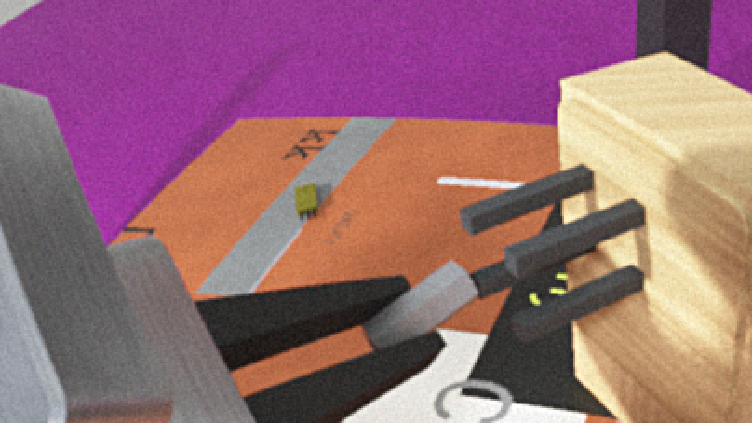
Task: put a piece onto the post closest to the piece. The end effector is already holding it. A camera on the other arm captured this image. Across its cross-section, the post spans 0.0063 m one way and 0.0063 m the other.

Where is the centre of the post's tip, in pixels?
x=475, y=286
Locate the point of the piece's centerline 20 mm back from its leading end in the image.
x=410, y=319
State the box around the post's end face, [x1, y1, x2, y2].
[468, 273, 481, 300]
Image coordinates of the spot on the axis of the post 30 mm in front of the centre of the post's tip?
x=383, y=328
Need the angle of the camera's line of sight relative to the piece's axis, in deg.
74°
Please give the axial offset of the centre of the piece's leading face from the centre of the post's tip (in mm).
2 mm
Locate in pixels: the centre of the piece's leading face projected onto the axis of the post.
x=469, y=289
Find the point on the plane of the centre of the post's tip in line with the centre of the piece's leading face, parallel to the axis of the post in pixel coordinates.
x=470, y=277
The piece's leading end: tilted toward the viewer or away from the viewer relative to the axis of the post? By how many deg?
toward, 2°
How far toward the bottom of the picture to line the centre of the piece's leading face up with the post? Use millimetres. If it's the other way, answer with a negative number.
+3
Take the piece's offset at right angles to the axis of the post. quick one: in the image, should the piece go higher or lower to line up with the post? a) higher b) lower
b
